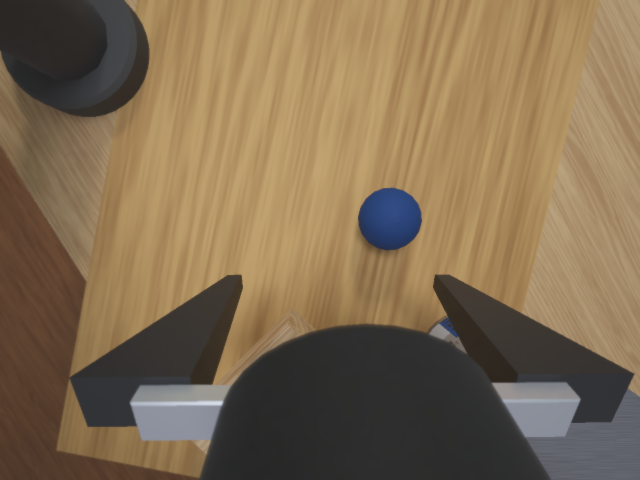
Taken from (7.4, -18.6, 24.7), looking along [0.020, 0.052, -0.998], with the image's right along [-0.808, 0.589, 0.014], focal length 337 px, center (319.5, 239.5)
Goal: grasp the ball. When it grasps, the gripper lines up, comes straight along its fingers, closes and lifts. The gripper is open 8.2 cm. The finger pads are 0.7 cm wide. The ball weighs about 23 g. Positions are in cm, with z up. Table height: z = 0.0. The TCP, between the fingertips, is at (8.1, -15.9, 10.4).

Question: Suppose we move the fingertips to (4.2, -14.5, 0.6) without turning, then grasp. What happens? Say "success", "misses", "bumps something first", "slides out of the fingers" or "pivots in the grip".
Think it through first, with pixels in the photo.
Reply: Open fingertips: (327, 241) and (440, 241)
Their height above the table: 0.6 cm
Way in: clear.
The fingers overlap it by 2.1 cm from their tips.
They meet a corner or a slope.
That's too steep for friction to hold.
Answer: slides out of the fingers

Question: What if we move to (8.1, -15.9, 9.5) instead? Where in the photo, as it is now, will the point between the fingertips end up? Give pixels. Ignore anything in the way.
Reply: (337, 277)

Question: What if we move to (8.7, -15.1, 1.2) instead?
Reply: (329, 271)

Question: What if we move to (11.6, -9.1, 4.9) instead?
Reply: (351, 390)

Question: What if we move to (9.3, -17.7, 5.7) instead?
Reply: (297, 253)
